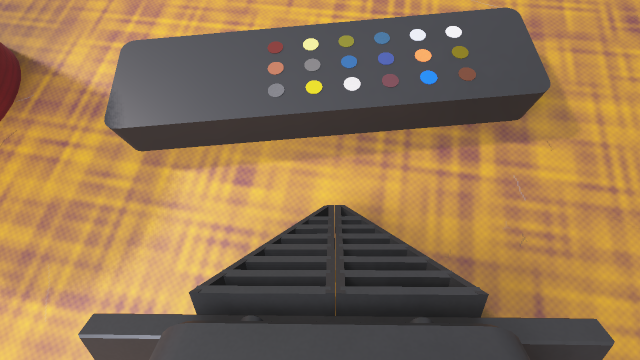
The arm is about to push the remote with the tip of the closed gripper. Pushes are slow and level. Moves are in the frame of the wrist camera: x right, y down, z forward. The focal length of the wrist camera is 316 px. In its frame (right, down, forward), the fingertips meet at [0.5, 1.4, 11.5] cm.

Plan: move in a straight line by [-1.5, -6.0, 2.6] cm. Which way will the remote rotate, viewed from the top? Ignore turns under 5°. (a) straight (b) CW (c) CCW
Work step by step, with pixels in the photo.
The push goes from [334, 217] to [298, 76].
In the photo, it goes mostly up.
The center of mass is at [322, 79]. Projected to the push's height, it's at [321, 72].
The push's line passes left of the center of mass.
Pushing up, left of the center of mass, turns it clockwise.
Answer: b

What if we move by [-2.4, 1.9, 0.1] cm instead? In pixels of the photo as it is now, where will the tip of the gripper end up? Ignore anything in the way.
[270, 269]

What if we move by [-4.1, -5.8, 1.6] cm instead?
[233, 73]
